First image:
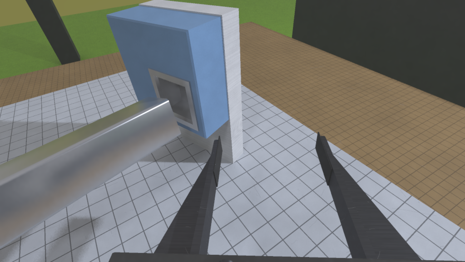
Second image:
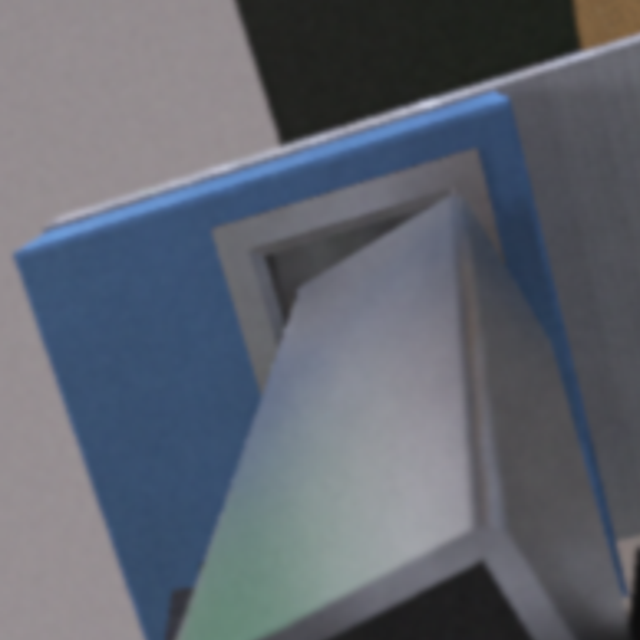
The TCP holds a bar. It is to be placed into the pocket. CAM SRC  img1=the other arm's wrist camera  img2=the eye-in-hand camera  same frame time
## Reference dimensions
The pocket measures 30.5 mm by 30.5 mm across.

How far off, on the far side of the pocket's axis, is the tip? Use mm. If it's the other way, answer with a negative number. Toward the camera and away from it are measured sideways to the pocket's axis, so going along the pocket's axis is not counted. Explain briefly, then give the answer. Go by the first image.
Tip at [164, 115], pocket at [173, 100]
Gap along the axis ≈ 12.0 mm
Pushed straight in, it lands at [175, 107]
Its miss has a component of 2.9 px farther from the camera
Scale that way ≈ 0.62 px/mm
Offset = 2.9 / 0.62 = 4.7 mm
Final answer: 4.7
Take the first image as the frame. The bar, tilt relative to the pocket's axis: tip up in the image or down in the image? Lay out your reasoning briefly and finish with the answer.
Tip at [164, 115]
50 mm back along its center line: [102, 149]
If it were straight, that would be at [106, 154]
The difference has a component of 6.6 px up in the image
At about 1.58 px/mm, that's 6.6 / 1.58 = 4.2 mm
Its rear end leans asin(4.2 / 50) = 5° that way, so its tip points down in the image
Final answer: Down
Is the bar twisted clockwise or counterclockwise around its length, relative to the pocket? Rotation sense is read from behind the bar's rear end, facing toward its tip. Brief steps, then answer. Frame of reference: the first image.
Across its tip, its midline runs from [156, 97] to [170, 132]
Matched to the pocket, that would run from [160, 98] to [167, 130]
So it's rolled about 16° counterclockwise
Final answer: Counterclockwise
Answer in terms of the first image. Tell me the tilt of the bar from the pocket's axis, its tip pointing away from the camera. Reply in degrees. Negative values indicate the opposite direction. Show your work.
If it were straight, the bar would be seen about 64° from end-on
It's seen about 64° from end-on
Its rear end leans 64 - 64 = 0°
Final answer: 0
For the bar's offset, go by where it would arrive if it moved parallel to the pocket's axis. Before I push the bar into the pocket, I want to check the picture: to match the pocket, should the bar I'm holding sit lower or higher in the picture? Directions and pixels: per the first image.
higher
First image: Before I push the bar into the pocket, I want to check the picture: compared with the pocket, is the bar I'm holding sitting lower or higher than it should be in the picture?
lower
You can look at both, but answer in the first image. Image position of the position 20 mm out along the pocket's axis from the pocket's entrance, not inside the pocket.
[153, 113]
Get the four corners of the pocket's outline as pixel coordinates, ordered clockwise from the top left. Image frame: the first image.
[156, 78], [183, 88], [190, 121], [165, 110]
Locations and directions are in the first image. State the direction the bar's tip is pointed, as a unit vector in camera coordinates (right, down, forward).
[0.64, -0.48, 0.60]
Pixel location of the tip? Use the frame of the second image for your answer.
[424, 322]
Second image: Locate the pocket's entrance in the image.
[377, 319]
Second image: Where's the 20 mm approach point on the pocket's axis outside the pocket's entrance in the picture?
[379, 342]
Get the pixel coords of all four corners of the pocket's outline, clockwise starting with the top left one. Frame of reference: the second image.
[263, 257], [444, 203], [490, 380], [313, 429]
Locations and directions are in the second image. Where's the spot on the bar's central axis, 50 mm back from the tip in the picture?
[422, 420]
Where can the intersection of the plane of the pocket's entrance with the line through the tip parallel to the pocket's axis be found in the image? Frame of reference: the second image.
[420, 309]
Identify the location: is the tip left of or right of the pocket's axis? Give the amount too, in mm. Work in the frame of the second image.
Right, 7.1 mm
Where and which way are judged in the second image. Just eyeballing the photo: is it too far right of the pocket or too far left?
It's too far right.
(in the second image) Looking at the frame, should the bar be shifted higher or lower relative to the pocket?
Lower
